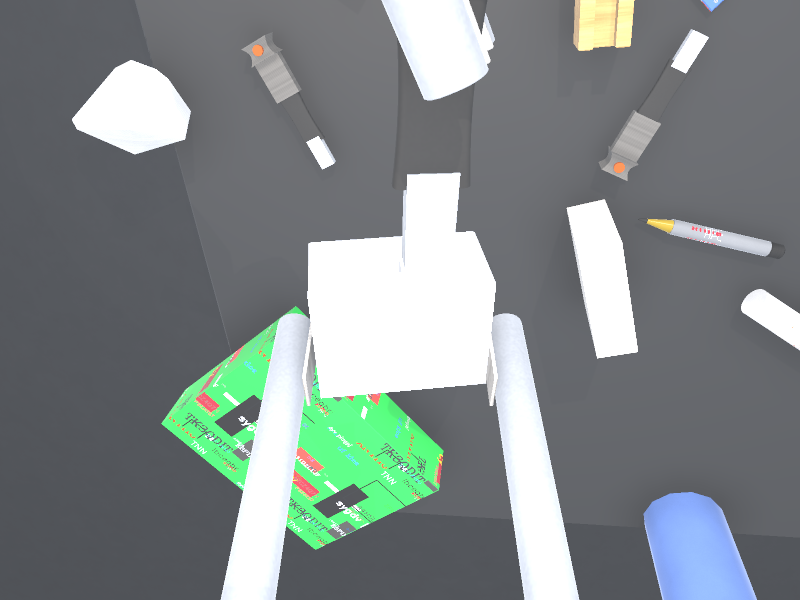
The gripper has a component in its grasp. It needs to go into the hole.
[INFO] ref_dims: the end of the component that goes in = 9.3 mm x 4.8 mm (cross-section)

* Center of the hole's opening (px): [376, 266]
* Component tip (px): [426, 263]
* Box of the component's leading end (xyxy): [402, 255, 451, 270]
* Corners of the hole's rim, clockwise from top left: [351, 260], [398, 257], [401, 272], [353, 275]
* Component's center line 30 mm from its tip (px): [434, 111]
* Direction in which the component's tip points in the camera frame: [-0.02, 0.80, 0.59]
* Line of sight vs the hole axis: 57°
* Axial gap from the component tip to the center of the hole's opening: 8 mm
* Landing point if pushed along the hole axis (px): [426, 297]
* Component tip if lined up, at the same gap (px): [374, 233]

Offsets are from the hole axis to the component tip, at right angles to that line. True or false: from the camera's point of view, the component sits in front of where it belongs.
True

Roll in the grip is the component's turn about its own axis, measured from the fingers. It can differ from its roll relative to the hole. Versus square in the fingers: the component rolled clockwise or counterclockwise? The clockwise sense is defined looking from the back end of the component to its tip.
Counterclockwise

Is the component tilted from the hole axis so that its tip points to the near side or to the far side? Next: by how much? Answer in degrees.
0°

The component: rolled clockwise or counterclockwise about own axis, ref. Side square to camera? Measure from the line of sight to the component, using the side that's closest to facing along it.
Counterclockwise

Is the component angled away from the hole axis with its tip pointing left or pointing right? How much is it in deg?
Left, 2°

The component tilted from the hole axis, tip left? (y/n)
Yes
